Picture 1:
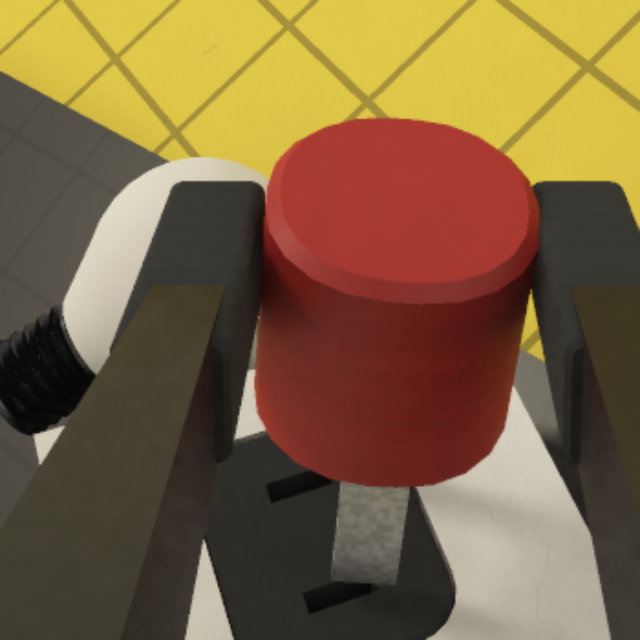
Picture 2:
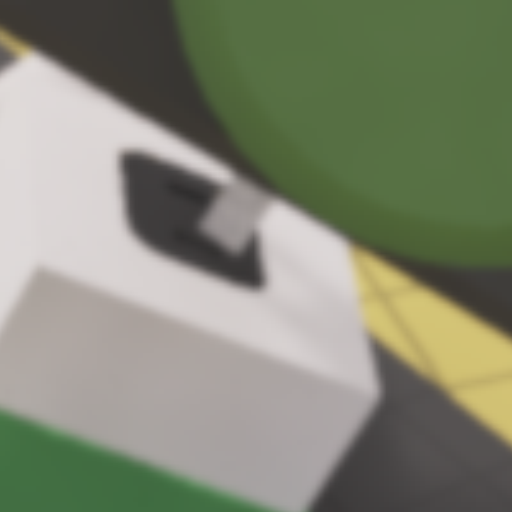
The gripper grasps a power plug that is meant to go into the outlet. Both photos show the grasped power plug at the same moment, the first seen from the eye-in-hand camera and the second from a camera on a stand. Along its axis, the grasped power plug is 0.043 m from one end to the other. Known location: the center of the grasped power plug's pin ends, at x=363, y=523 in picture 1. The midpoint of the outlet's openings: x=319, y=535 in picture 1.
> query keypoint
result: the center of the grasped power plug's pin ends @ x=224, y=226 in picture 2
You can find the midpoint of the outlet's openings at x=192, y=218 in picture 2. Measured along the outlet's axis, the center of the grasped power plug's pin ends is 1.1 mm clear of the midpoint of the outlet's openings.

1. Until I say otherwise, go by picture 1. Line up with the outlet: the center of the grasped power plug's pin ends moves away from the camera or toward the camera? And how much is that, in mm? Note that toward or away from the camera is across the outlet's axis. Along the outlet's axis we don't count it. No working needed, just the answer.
0.4 mm toward
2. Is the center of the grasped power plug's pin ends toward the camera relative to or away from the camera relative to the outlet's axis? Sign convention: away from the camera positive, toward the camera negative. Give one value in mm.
+0.4
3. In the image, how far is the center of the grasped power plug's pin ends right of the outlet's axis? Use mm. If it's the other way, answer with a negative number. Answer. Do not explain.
+4.5
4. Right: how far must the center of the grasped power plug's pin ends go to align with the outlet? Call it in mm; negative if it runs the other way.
-4.5
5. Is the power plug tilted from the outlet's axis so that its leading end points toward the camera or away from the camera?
Toward
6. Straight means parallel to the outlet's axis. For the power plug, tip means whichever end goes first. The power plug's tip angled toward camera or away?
toward
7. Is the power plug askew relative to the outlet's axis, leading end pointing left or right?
Left
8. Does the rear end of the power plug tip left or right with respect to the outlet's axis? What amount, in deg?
6° right
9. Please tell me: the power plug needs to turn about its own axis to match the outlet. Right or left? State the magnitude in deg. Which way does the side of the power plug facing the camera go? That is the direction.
20° right
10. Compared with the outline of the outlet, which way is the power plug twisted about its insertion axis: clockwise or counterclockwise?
It's twisted clockwise.
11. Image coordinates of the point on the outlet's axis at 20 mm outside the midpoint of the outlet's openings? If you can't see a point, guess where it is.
x=313, y=415
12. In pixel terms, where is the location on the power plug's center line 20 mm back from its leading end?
x=381, y=383
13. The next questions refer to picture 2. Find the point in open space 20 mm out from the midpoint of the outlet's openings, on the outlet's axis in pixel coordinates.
x=261, y=104
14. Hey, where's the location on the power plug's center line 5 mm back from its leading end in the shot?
x=245, y=199
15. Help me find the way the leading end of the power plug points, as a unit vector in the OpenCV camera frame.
[-0.56, 0.75, 0.35]
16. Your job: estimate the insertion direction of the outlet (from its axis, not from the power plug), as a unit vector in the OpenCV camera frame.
[-0.46, 0.77, 0.45]
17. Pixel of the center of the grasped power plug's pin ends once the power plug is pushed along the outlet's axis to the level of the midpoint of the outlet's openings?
x=221, y=232
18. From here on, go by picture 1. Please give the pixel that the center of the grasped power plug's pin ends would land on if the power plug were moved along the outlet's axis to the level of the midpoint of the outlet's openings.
x=364, y=529
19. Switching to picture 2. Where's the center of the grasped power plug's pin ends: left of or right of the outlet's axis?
Right
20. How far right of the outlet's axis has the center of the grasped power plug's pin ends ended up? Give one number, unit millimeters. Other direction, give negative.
+4.4
